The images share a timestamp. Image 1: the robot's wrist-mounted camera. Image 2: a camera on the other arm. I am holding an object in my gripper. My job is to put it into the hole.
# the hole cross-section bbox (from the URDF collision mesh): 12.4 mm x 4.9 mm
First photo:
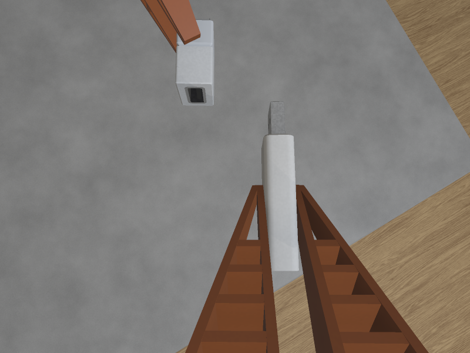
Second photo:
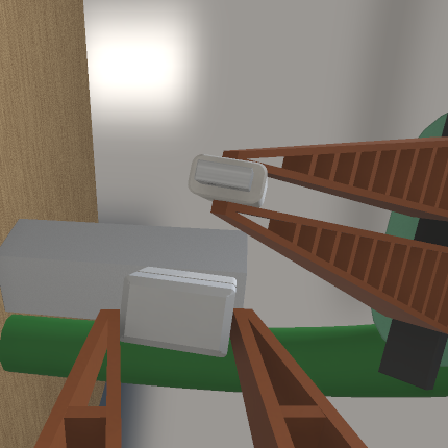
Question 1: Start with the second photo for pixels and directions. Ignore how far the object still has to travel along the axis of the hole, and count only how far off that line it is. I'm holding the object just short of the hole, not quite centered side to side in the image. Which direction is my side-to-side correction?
Leftward.
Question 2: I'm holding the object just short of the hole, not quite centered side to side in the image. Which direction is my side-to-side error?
Rightward.
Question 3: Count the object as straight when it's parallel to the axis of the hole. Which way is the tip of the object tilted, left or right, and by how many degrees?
Left, 2 degrees
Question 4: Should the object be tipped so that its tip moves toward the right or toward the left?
Its tip should move toward the right.
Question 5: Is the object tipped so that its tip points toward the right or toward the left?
Its tip points toward the left.
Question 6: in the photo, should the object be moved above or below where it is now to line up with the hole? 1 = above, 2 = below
2
